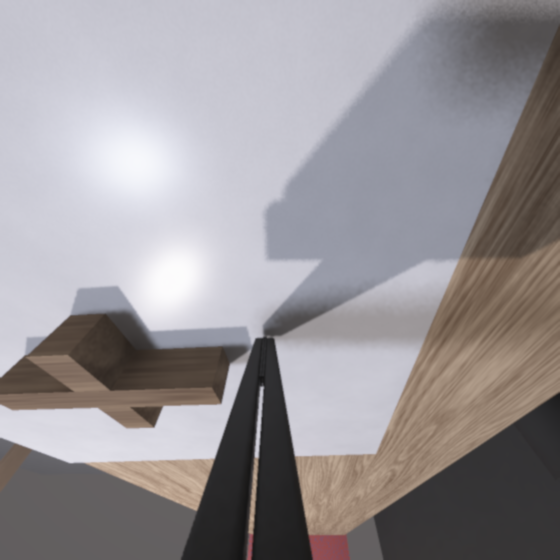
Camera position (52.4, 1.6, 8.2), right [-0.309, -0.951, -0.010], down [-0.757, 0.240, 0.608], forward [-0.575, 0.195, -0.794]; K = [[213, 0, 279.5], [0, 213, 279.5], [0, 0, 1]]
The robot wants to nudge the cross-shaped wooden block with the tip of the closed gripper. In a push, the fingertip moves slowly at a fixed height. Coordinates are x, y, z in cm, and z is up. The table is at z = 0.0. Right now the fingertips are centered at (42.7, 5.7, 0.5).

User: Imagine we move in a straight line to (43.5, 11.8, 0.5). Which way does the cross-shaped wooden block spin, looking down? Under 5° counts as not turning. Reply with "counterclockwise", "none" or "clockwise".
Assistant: none

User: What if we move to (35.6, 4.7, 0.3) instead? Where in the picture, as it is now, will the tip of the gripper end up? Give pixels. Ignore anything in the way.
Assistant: (310, 391)

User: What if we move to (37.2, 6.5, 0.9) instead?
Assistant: (281, 393)

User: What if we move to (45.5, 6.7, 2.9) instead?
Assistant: (218, 355)
